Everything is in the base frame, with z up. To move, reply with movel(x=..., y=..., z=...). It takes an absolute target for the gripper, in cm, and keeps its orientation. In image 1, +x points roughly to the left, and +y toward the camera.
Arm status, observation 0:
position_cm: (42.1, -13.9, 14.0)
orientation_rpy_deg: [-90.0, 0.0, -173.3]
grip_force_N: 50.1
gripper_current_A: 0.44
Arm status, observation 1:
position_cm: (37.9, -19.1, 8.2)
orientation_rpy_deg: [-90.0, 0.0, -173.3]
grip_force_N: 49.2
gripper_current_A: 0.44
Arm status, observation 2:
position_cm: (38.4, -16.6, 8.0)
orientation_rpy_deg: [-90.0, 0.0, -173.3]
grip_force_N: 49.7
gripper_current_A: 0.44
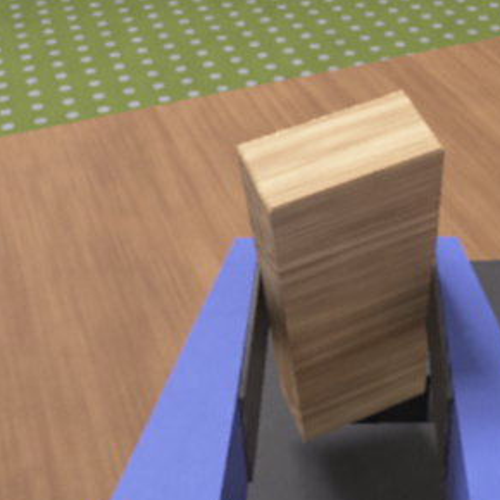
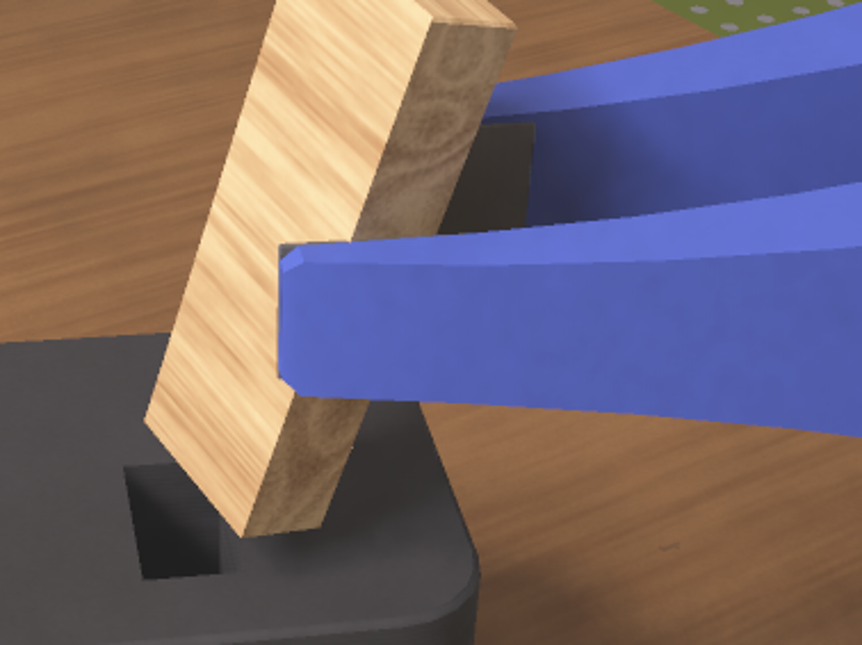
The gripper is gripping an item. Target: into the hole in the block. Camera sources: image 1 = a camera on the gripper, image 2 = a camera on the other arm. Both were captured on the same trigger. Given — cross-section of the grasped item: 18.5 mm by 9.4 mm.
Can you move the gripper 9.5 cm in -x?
movel(x=28.9, y=-16.6, z=8.0)
